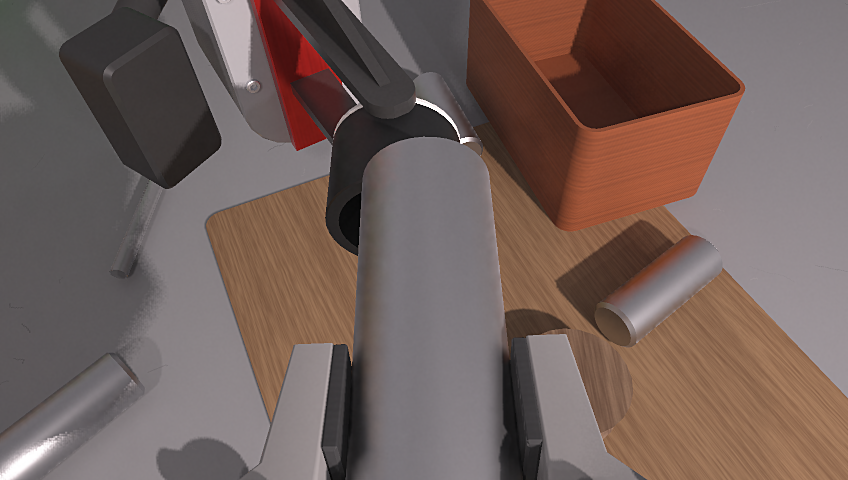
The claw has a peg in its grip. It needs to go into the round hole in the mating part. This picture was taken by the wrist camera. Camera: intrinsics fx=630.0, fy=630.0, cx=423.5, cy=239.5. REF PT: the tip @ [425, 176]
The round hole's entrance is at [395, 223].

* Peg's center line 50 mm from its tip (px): [431, 392]
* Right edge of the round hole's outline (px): [452, 223]
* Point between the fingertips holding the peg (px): [431, 367]
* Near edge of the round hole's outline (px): [394, 185]
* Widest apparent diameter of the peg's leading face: 107 px
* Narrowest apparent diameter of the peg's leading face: 73 px
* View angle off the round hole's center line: 51°
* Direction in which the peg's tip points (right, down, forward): [-0.02, -0.79, 0.61]
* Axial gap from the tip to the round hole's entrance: 2.4 mm
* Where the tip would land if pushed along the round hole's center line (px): [425, 168]
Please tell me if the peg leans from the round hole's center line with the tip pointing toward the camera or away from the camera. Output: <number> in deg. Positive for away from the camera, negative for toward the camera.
0
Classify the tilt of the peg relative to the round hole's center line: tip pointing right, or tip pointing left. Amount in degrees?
0°
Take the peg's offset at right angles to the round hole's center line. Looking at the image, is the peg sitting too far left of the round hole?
No
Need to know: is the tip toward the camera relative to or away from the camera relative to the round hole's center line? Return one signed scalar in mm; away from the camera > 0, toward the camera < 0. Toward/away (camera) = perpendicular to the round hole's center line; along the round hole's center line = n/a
-19.3
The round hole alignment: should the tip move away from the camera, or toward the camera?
Away
